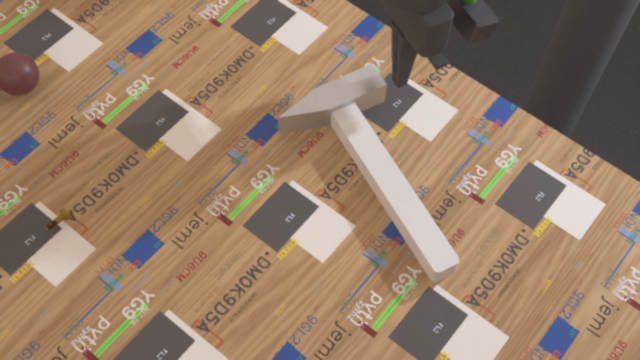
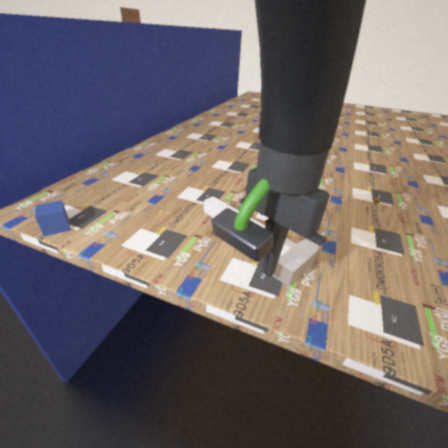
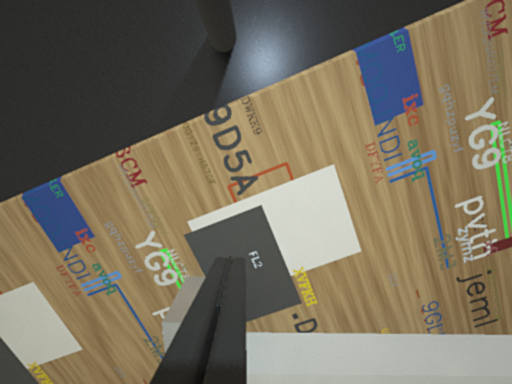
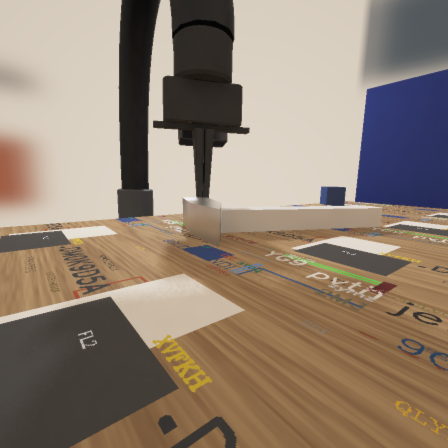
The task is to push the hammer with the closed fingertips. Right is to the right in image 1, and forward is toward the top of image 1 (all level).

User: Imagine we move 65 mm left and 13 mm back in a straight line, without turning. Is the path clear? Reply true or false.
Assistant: false
